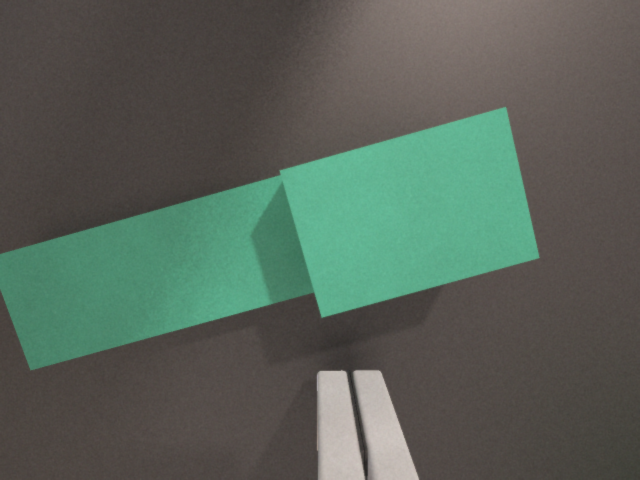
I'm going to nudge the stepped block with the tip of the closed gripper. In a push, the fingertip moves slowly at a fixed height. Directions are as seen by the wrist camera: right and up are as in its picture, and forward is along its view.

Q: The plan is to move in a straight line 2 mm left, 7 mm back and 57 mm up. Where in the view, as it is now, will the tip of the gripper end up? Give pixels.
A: (344, 205)

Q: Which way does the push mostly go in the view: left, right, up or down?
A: up

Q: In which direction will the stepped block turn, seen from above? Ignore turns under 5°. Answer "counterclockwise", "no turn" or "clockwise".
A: counterclockwise
